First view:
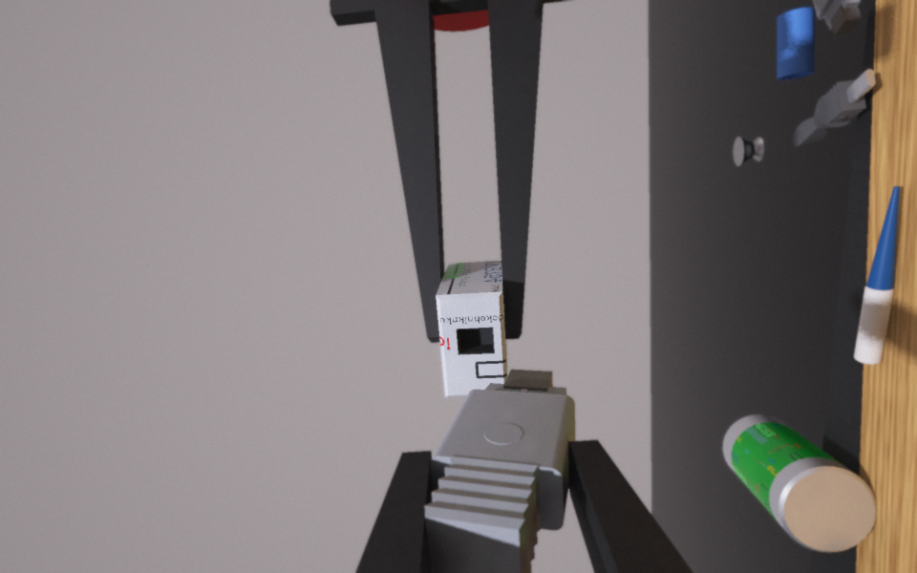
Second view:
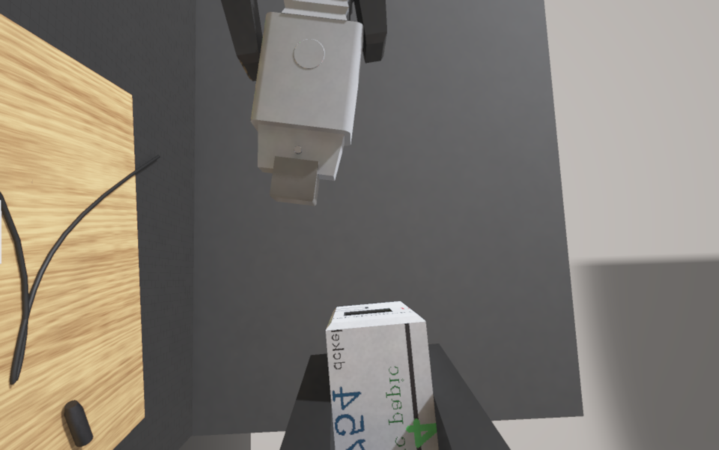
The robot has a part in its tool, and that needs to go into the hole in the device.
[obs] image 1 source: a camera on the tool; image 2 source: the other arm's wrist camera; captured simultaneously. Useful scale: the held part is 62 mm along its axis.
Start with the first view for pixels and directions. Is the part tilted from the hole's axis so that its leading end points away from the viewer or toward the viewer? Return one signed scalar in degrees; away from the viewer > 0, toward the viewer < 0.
-1
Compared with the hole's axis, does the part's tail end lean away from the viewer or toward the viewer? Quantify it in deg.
Away, 1 degree
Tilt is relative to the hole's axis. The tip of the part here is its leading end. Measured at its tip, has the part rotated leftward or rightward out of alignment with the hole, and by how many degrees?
Rightward, 12°
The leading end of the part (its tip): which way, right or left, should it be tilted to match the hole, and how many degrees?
Left, 12°
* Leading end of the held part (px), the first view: (532, 383)
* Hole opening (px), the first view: (475, 341)
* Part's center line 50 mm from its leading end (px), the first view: (490, 506)
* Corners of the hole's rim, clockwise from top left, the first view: (457, 329), (492, 328), (493, 352), (459, 353)
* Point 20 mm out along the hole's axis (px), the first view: (472, 367)
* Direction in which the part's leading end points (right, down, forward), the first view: [0.29, -0.29, 0.91]
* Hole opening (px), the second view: (367, 311)
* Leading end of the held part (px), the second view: (293, 201)
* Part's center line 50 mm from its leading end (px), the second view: (318, 17)
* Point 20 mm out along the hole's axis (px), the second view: (360, 232)
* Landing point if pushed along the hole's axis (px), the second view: (302, 317)
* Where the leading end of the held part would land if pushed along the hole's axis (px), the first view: (526, 342)
